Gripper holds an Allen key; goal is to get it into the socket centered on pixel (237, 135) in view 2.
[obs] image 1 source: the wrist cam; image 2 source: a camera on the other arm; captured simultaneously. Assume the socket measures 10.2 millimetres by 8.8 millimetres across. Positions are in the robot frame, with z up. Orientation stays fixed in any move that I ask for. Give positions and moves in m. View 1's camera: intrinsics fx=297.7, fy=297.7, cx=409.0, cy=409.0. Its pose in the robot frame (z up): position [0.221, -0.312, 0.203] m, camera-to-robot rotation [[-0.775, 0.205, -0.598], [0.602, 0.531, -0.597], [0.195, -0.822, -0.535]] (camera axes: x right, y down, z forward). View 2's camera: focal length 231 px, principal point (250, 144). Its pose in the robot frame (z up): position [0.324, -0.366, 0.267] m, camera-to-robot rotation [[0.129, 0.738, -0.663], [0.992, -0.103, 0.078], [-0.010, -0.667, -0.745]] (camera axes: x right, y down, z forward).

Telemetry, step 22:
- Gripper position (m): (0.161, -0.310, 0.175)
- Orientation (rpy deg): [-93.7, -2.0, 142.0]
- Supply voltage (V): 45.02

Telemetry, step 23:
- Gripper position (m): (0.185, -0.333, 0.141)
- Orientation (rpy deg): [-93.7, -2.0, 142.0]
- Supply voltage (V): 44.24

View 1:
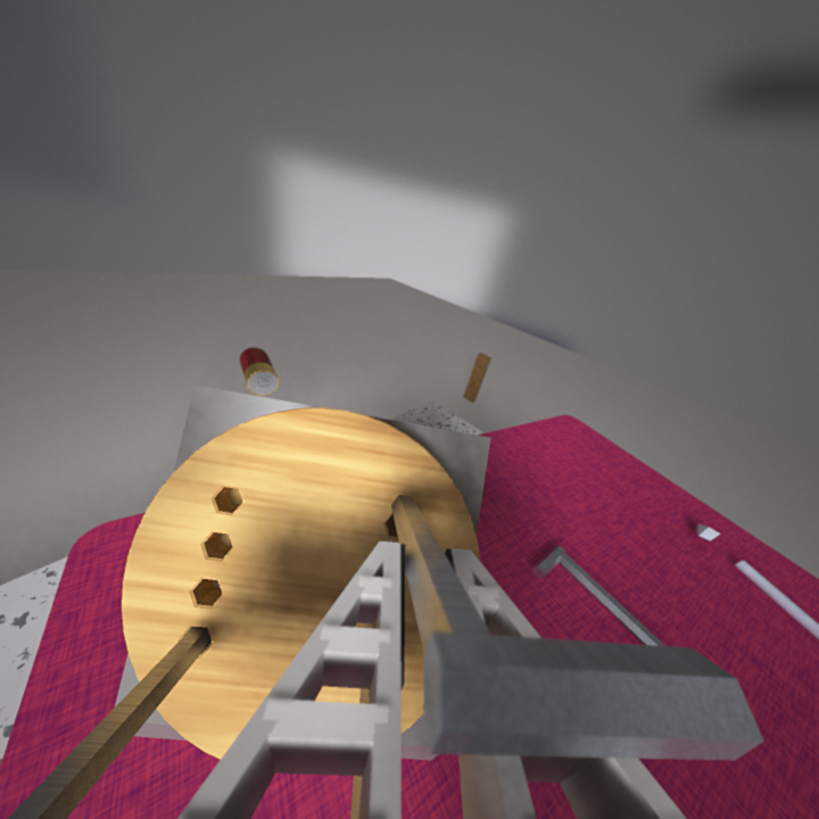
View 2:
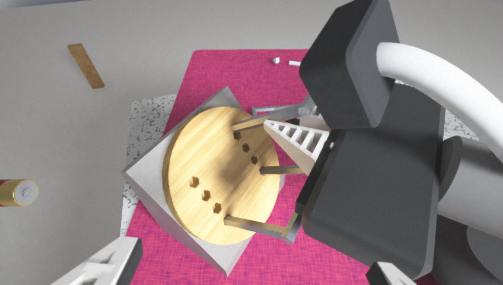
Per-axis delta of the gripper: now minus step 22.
(0.024, -0.023, -0.034)
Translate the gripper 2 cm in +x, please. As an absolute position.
(0.205, -0.333, 0.141)
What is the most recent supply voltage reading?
44.24 V
